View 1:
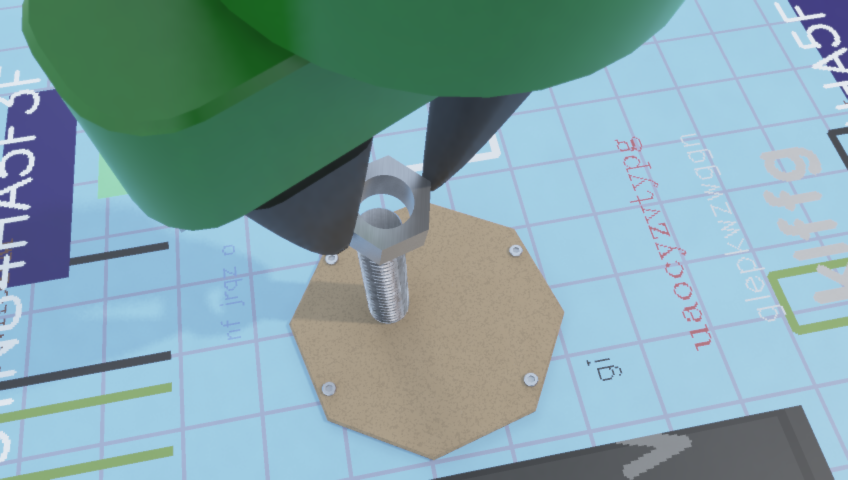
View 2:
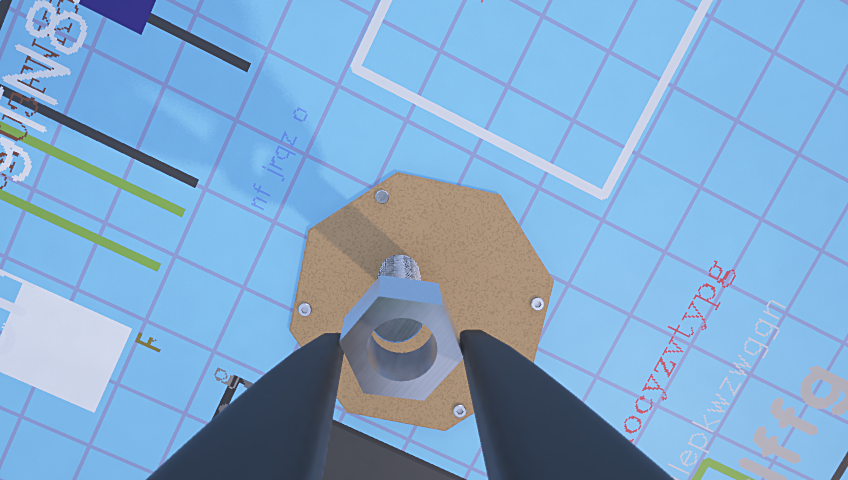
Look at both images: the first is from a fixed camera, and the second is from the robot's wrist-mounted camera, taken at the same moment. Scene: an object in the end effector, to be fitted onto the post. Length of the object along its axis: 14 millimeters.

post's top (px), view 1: (378, 228)
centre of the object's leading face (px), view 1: (382, 219)
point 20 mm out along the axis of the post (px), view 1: (373, 194)
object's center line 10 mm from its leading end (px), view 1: (384, 206)
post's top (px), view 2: (396, 315)
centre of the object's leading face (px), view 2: (401, 324)
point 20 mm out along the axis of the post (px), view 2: (394, 338)
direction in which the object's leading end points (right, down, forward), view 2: [-0.05, -0.30, 0.95]
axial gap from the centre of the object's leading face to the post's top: 0.0052 m
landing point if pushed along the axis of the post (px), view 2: (401, 318)
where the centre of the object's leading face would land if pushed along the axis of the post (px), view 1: (383, 227)

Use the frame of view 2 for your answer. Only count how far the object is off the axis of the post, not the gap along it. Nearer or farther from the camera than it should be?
farther

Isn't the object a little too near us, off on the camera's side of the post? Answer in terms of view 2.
No

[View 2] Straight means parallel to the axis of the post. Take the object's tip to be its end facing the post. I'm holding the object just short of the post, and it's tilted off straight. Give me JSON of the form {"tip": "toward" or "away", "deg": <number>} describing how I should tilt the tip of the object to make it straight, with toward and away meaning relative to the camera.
{"tip": "away", "deg": 10}

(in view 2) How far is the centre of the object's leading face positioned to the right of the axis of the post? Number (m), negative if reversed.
0.0016

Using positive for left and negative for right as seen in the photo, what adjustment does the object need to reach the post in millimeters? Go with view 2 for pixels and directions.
+1.6 mm
